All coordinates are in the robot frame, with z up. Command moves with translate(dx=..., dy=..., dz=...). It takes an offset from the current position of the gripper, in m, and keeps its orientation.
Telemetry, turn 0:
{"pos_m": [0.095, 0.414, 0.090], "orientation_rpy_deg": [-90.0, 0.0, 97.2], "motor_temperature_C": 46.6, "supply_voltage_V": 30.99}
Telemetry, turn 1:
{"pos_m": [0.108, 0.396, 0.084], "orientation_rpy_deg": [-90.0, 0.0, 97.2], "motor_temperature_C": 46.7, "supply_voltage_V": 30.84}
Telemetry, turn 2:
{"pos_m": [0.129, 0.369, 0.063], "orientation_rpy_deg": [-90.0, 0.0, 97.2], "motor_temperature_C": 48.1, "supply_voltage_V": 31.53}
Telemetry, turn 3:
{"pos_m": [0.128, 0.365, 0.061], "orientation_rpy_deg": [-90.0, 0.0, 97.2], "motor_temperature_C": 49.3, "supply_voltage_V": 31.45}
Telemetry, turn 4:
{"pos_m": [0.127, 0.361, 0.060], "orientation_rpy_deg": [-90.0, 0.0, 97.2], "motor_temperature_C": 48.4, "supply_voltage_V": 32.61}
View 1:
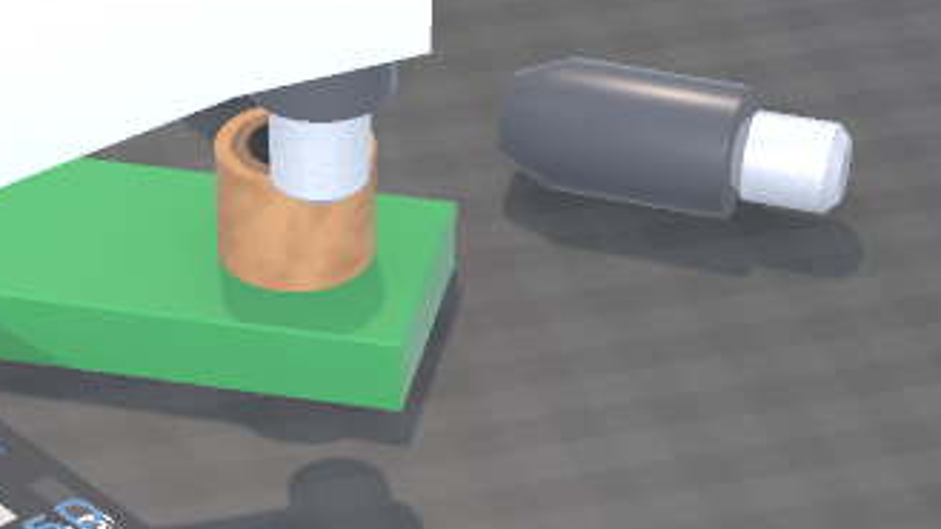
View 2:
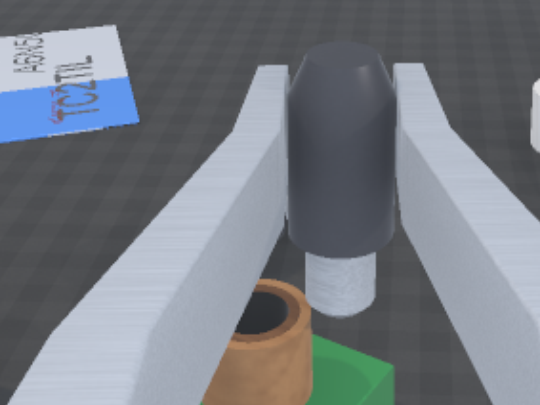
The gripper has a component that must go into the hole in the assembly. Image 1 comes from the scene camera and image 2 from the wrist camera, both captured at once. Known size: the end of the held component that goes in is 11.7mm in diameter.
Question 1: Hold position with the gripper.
translate(dx=0.000, dy=0.000, dz=0.000)
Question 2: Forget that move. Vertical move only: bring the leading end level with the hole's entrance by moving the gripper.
translate(dx=0.000, dy=0.000, dz=-0.003)
